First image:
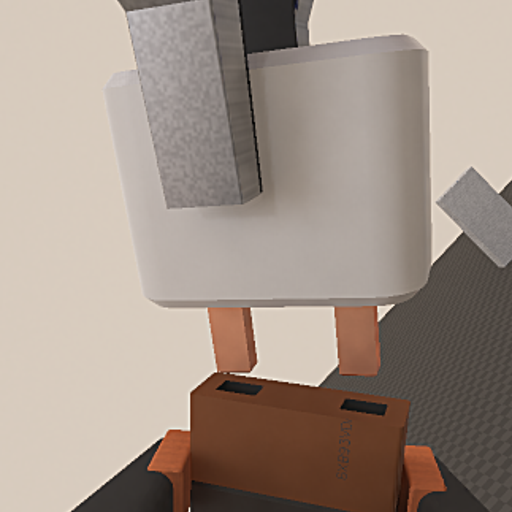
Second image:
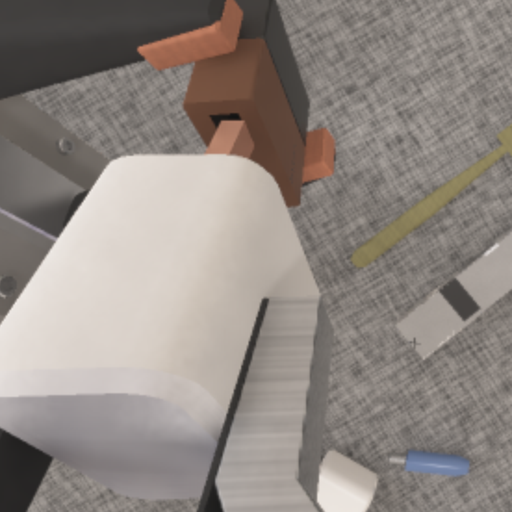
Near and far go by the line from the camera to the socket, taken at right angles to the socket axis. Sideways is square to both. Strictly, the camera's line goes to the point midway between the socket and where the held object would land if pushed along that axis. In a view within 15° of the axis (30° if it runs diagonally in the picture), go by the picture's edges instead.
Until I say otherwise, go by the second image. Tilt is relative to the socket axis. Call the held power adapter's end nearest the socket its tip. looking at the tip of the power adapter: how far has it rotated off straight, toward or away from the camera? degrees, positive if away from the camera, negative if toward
+4°
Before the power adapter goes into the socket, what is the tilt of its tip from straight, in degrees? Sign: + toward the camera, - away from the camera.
-4°
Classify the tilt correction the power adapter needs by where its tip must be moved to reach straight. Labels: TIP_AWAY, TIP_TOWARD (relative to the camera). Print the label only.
TIP_TOWARD
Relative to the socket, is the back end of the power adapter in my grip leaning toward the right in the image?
No
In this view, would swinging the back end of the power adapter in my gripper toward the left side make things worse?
Yes
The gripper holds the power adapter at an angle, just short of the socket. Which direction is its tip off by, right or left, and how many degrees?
Right, 9 degrees
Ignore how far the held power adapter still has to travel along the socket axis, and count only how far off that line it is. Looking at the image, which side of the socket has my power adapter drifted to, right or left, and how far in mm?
Right, 2 mm
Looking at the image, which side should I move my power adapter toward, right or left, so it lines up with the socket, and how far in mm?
Left, 2 mm
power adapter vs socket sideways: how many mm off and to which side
2 mm, right
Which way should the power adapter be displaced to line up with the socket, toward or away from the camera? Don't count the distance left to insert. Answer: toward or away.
away
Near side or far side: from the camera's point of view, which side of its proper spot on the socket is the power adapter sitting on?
Near side
